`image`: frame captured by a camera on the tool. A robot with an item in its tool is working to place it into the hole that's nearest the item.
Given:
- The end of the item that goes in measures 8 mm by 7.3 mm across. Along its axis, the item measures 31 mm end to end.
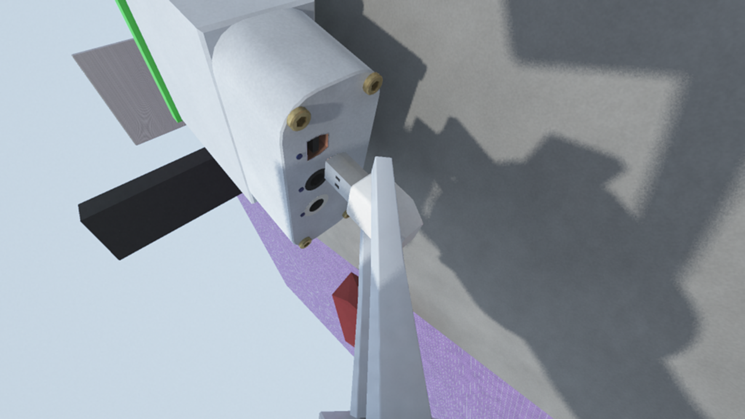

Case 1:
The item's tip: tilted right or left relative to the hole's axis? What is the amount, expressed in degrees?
0°

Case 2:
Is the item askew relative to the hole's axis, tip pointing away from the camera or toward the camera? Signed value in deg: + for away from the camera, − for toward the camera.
0

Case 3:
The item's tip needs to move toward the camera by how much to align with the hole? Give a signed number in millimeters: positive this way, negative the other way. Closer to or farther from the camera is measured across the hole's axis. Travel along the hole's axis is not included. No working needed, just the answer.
0.2
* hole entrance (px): (317, 146)
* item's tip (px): (334, 163)
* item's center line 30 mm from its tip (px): (407, 236)
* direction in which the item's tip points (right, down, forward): [-0.68, -0.68, 0.28]
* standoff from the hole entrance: 7.7 mm
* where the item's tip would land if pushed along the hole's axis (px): (317, 146)
